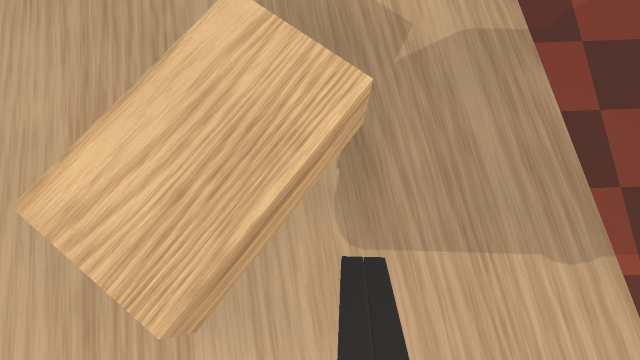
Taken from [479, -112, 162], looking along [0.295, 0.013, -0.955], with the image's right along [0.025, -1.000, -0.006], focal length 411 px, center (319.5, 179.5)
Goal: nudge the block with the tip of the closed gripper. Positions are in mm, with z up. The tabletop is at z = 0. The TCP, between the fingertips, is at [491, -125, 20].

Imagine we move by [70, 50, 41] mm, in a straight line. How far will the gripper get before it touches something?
About 34 mm

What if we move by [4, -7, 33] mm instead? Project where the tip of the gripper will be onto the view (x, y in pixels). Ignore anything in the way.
[398, 246]

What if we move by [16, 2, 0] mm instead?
[357, 223]

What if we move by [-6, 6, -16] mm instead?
[341, 291]
